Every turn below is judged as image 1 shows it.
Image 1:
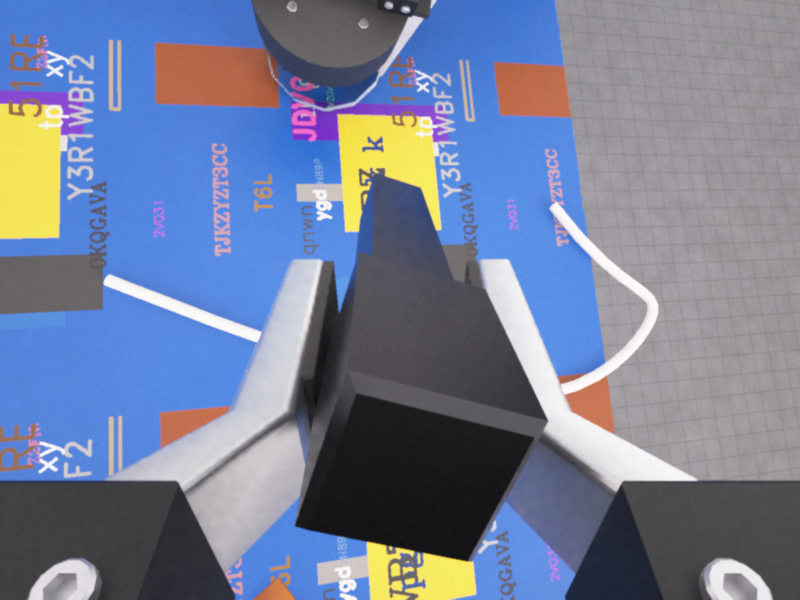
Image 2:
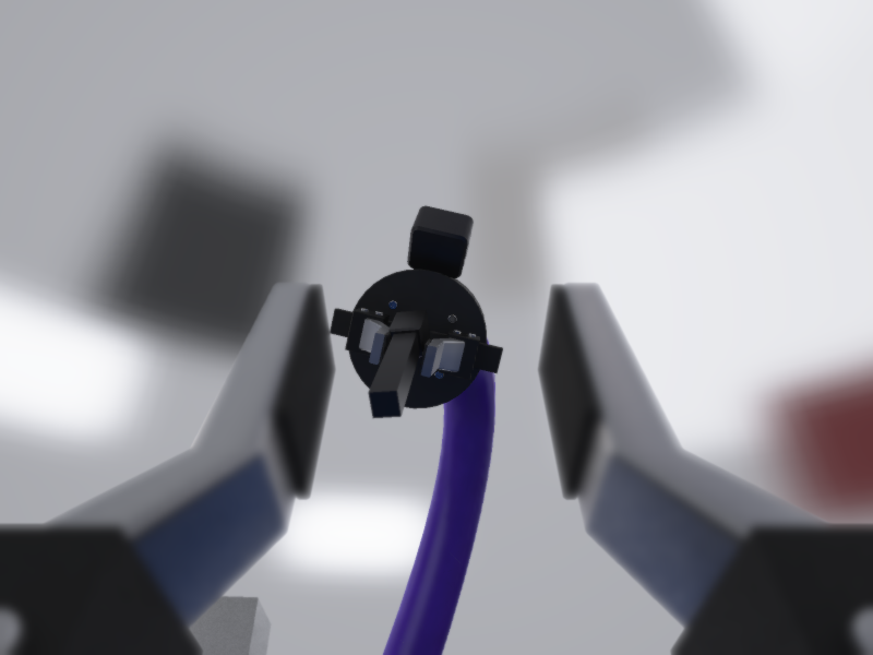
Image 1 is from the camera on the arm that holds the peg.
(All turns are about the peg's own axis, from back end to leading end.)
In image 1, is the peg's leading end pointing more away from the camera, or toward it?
away

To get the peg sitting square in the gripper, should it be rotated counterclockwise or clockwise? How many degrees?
18.3° counterclockwise

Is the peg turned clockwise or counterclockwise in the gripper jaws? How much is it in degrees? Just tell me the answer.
18.3° clockwise
